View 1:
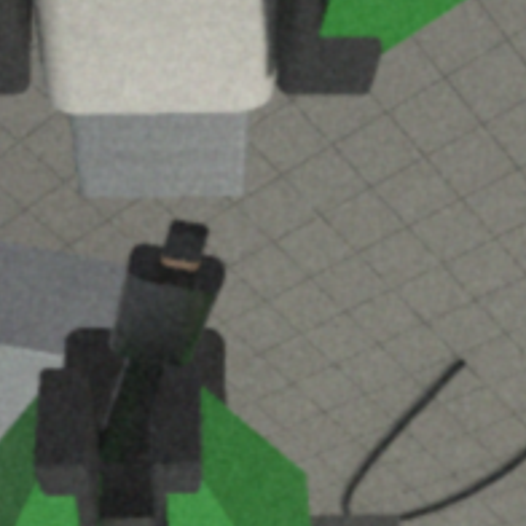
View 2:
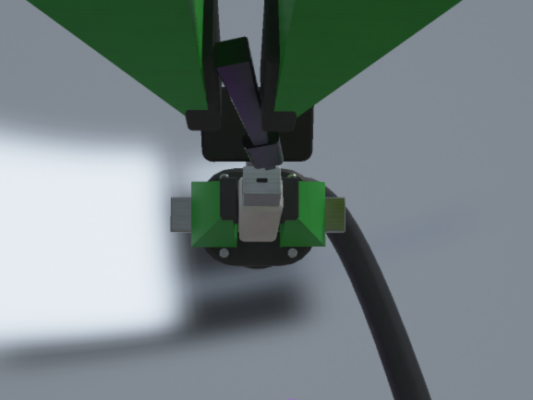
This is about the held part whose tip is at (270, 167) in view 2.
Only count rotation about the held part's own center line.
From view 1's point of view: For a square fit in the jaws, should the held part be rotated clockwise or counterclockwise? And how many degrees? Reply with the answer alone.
8 deg counterclockwise
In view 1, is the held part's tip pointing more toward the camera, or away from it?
toward
